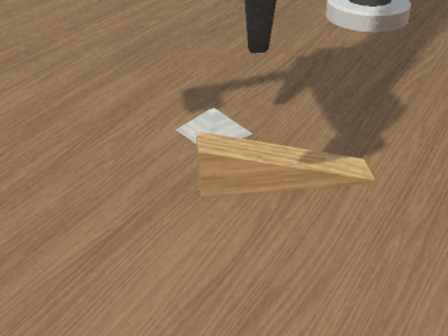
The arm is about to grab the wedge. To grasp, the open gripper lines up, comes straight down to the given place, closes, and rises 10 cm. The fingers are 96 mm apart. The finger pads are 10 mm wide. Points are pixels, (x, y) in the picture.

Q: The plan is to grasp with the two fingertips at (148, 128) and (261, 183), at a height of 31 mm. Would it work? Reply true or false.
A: false
